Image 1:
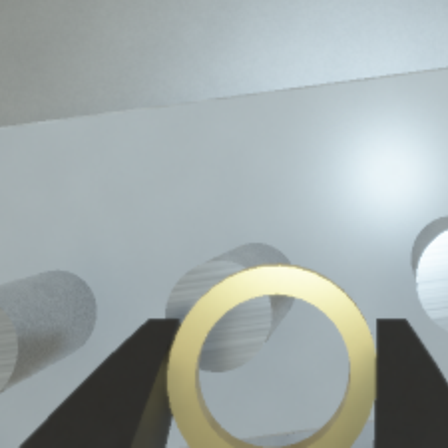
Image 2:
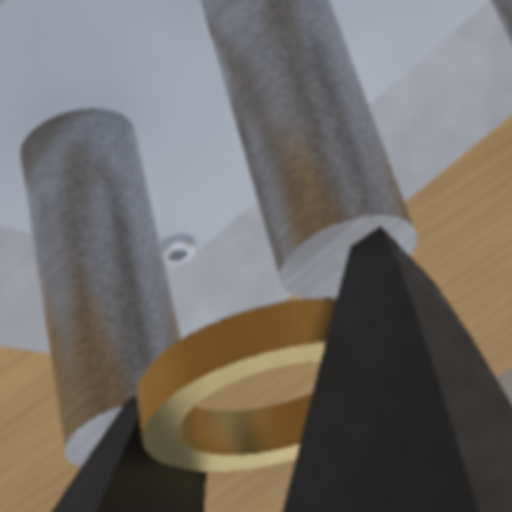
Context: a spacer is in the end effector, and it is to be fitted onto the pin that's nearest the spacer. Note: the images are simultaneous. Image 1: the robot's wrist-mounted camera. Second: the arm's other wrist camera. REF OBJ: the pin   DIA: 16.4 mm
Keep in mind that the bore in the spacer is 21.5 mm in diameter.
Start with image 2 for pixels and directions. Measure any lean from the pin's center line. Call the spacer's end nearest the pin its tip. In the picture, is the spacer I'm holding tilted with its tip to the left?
No
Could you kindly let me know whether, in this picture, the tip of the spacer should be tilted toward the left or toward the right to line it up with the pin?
The tip should be tilted toward the left.
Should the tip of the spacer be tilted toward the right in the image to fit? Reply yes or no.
no
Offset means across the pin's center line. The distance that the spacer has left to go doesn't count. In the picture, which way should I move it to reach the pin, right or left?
right
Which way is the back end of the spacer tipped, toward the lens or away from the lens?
Away from the lens
